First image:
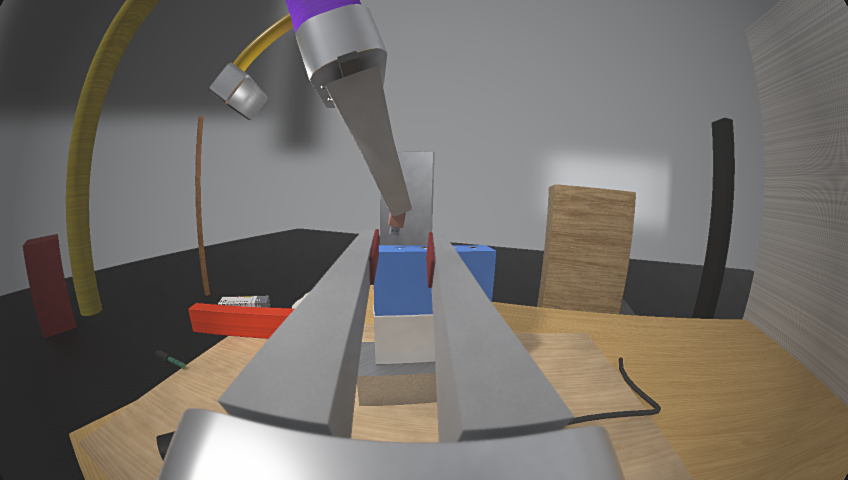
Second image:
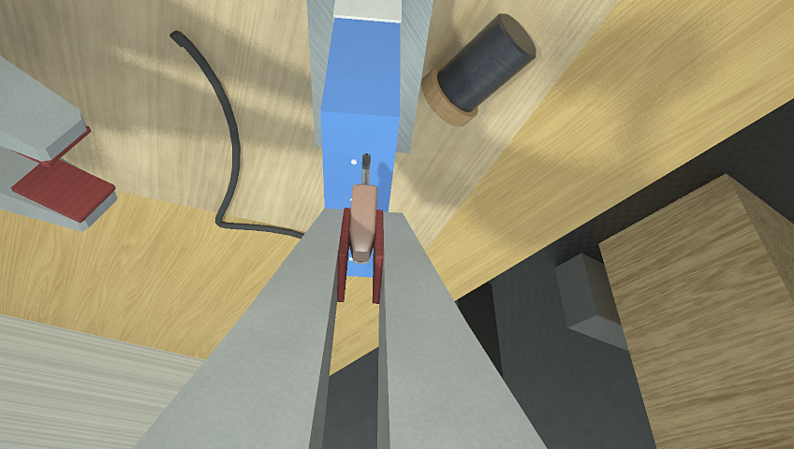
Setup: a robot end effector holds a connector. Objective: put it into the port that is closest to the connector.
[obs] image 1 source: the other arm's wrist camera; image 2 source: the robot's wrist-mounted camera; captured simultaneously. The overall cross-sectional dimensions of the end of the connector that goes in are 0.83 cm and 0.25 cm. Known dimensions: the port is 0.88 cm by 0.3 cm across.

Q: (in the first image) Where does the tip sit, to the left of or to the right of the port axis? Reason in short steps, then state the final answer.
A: Tip at [393, 234], port at [399, 247]
Gap along the axis ≈ 10.7 mm
Pushed straight in, it lands at [393, 247]
Its miss has a component of 6.0 px to the left
Scale that way ≈ 1.22 px/mm
Offset = 6.0 / 1.22 = 4.9 mm
Answer: left
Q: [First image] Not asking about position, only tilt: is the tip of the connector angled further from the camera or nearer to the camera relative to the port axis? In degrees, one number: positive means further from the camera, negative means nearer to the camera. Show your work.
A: If it were straight, the connector would be seen about 81° from end-on
It's seen about 82° from end-on
Its rear end leans 82 - 81 = 1° further from the camera, so its tip points nearer to the camera
Answer: -1
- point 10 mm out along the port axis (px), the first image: [399, 235]
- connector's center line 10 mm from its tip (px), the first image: [396, 222]
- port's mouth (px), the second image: [366, 162]
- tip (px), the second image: [365, 175]
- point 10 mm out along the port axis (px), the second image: [365, 183]
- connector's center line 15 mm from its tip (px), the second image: [363, 215]
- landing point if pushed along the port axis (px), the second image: [366, 152]
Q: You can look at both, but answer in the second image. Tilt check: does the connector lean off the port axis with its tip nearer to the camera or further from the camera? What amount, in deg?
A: 10° nearer
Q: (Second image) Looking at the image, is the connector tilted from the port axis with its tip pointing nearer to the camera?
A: yes
